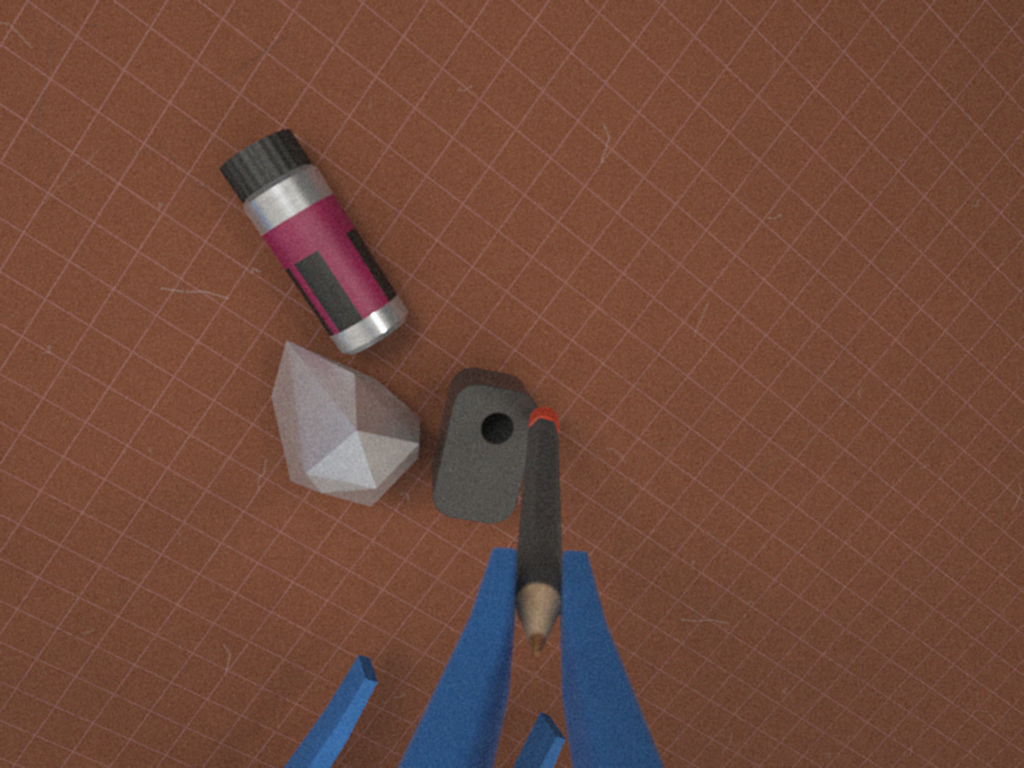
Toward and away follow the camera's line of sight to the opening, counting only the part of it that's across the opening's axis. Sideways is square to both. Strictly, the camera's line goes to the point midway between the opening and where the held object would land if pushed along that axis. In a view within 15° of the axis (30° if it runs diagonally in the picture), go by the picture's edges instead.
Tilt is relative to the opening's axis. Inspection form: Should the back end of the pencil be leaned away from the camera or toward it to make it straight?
The back end should be leaned 5° away from the camera.
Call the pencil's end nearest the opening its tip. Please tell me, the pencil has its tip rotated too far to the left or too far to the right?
Too far to the right.
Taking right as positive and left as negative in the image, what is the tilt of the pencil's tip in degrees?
10°
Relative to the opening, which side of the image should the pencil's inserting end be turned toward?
Left
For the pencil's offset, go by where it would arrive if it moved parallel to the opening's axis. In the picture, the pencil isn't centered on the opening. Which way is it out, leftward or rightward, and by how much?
Rightward, 16.7 mm
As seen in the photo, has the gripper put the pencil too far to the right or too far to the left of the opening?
It has put it too far to the right.
